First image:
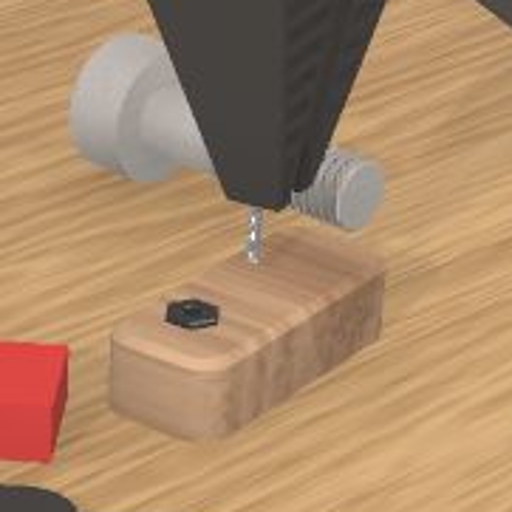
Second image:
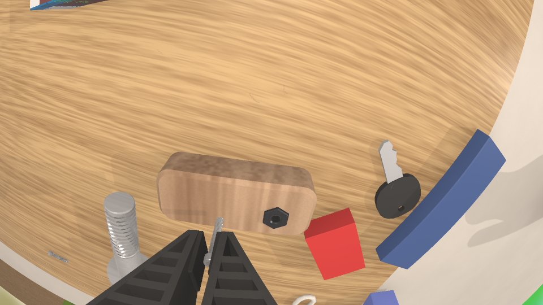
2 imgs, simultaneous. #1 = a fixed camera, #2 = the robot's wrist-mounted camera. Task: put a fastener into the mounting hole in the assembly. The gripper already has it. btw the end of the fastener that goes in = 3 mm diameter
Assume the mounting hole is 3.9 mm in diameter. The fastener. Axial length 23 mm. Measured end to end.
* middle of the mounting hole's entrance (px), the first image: x=192, y=310
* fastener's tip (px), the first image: x=252, y=259
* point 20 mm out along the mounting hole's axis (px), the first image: x=197, y=214
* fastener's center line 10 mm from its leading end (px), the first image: x=255, y=212
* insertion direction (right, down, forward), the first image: [-0.05, 0.89, 0.46]
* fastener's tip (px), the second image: x=220, y=219
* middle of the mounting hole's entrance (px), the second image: x=275, y=219
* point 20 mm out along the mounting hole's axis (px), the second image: x=276, y=258
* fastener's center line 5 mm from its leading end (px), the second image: x=218, y=228
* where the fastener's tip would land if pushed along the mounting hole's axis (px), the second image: x=220, y=215
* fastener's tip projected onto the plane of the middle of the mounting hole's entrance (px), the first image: x=251, y=269

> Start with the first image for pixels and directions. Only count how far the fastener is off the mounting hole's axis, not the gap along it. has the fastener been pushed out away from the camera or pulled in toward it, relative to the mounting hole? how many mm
pushed out away from the camera, 19.2 mm
